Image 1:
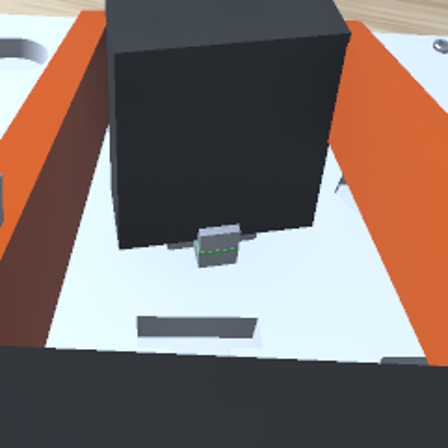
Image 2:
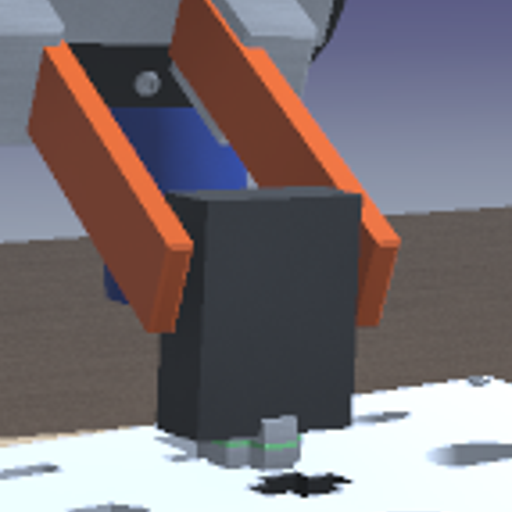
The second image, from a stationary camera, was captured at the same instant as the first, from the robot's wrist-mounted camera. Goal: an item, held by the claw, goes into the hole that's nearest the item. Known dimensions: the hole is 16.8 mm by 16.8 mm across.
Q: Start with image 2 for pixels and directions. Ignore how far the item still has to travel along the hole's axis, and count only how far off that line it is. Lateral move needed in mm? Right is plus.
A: 7.9 mm

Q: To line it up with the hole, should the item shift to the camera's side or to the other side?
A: the camera's side

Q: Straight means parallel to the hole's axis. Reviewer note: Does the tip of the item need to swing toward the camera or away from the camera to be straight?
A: The tip needs to swing 2° away from the camera.

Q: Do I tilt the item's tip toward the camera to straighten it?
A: No.

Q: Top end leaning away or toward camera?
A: away

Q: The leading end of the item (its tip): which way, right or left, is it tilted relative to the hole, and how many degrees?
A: Left, 4°

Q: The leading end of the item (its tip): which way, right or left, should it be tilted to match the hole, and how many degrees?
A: Right, 4°

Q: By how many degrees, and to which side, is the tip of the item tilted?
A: 4° to the left
